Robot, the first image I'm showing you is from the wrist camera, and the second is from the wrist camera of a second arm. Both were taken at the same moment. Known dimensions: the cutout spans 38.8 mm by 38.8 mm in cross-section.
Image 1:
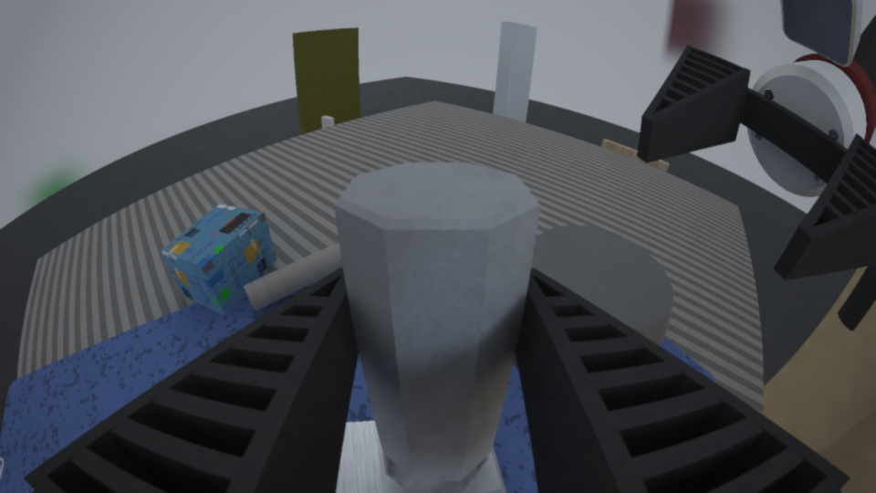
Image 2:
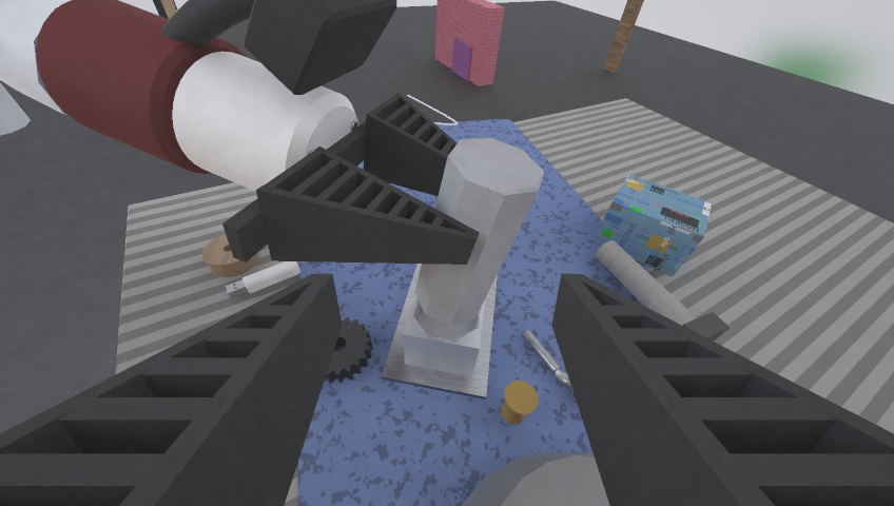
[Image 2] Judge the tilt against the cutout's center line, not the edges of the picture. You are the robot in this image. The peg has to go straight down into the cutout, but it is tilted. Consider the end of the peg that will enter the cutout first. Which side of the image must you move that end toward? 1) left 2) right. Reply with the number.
2
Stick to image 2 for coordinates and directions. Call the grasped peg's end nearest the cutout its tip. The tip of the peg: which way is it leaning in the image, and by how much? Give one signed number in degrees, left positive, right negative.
9°
